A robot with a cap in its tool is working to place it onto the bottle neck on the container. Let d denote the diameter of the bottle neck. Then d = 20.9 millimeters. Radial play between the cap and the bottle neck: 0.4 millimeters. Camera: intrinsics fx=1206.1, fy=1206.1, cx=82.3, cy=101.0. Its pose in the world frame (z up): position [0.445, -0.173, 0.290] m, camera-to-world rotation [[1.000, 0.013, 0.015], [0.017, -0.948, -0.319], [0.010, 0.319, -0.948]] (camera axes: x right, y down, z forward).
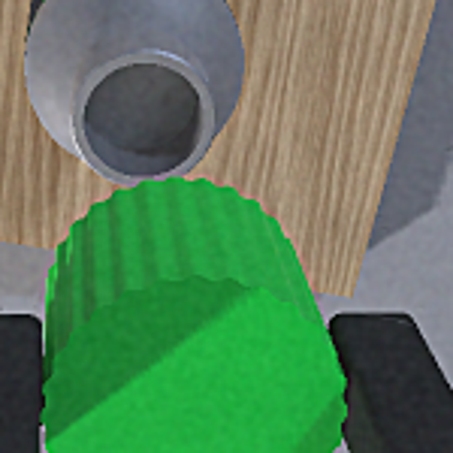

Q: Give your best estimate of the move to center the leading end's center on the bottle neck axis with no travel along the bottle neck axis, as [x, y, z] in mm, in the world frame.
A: [0.0, -0.1, 0.0]
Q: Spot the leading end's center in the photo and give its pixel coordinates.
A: [174, 295]
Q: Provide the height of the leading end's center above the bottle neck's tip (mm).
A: 52.4
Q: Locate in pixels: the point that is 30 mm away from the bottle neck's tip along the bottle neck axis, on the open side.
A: [158, 206]
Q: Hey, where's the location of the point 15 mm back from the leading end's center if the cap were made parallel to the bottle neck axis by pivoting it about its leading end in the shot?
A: [187, 375]
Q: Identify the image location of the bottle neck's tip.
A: [143, 120]
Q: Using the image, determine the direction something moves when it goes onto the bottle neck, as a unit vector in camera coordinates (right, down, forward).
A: [-0.01, -0.32, 0.95]
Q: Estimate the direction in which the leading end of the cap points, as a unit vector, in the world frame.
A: [0.00, 0.00, -1.00]
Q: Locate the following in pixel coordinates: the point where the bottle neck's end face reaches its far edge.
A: [154, 185]
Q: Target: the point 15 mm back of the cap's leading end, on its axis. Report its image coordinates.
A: [187, 374]
